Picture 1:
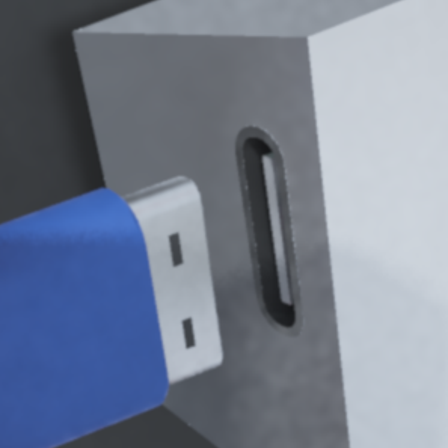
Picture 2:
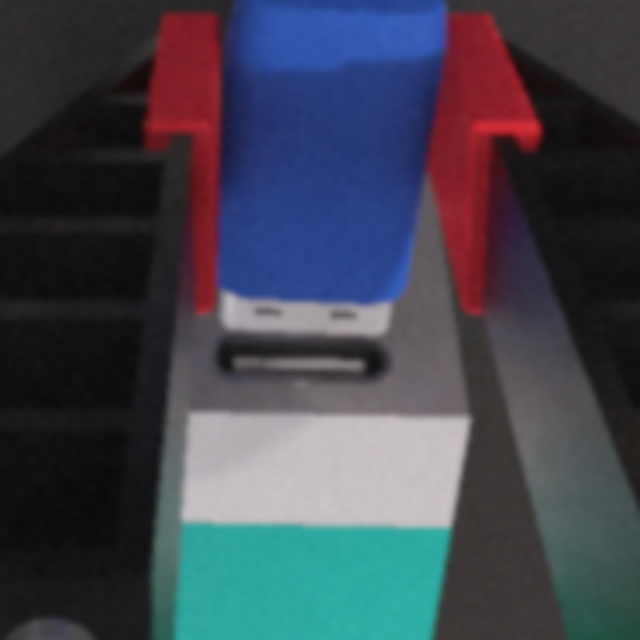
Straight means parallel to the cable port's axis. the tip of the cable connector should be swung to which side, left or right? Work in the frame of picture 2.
right
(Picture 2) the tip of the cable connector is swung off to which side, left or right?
left
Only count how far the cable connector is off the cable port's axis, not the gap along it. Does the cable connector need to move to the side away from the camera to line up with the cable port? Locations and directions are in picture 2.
Yes
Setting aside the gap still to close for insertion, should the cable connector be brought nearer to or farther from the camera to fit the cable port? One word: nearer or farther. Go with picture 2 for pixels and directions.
farther
